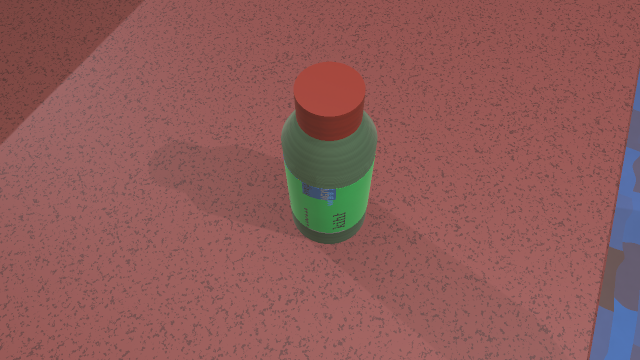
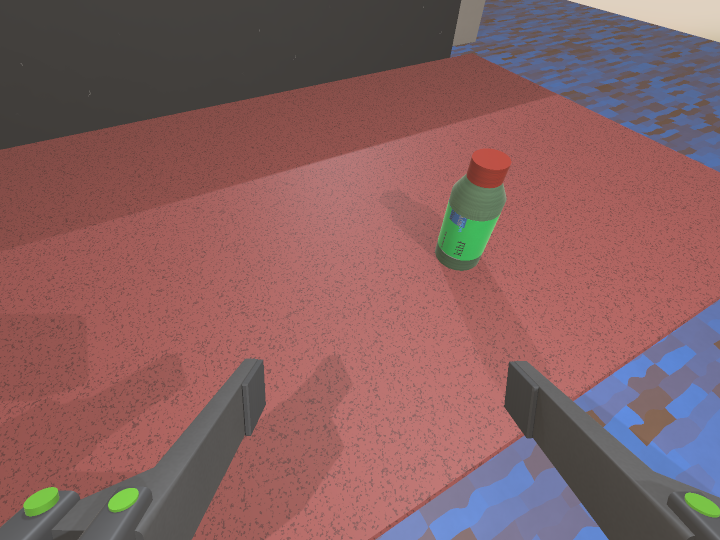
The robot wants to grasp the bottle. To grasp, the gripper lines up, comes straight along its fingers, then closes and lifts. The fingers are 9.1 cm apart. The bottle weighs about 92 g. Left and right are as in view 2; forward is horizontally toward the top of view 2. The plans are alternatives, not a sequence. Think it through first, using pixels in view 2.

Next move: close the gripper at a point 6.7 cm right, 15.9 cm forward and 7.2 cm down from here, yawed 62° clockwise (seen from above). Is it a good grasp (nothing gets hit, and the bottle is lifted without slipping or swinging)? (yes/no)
Open fingertips: [418, 198] and [483, 265]
Their height above the table: 4.3 cm
Way in: clear.
The fingers overlap it by 0.7 cm from their tips.
They only catch its edge, so the first finger pushes it aside.
Answer: no

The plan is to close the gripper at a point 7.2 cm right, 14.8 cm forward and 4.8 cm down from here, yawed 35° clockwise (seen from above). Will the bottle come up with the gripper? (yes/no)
Open fingertips: [412, 195] and [521, 240]
Their height above the table: 6.7 cm
Way in: clear.
The fingers overlap it by 0.2 cm from their tips.
They only catch its edge, so the first finger pushes it aside.
Answer: no

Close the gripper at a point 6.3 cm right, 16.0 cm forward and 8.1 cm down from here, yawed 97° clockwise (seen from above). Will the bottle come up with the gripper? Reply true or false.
Open fingertips: [443, 274] and [439, 201]
Their height above the table: 3.5 cm
Way in: clear.
The fingers overlap it by 0.7 cm from their tips.
They only catch its edge, so the first finger pushes it aside.
Answer: false

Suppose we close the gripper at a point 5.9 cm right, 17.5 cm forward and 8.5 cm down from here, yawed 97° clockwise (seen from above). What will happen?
Open fingertips: [434, 264] and [432, 195]
Their height above the table: 3.0 cm
Way in: clear.
Between the pads: nothing. They close 0.1 cm short of it.
Answer: The fingers miss it, and close on air.

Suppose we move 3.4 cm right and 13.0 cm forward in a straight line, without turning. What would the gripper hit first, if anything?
Path of the gripper's tip: [385, 383] to [428, 177]
Height above the table: 11.5 cm to 11.5 cm
Nothing is in the way.
Answer: Nothing

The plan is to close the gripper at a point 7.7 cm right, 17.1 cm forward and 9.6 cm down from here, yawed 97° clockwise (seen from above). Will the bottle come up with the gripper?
Open fingertips: [453, 275] and [448, 206]
Their height above the table: 2.0 cm
Way in: clear.
The fingers overlap it by 2.2 cm from their tips.
Width at the pads: 4.1 cm
Once gripped, the pads press on it about 15° from head-on.
Weight: about 92 g
Center of mass: [469, 218]
The pads can hold that.
Answer: Yes.

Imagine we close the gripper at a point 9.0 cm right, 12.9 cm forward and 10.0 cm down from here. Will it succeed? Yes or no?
Open fingertips: [421, 275] and [525, 276]
Their height above the table: 1.6 cm
Way in: clear.
Between the pads: nothing. They close 1.6 cm short of it.
Answer: No
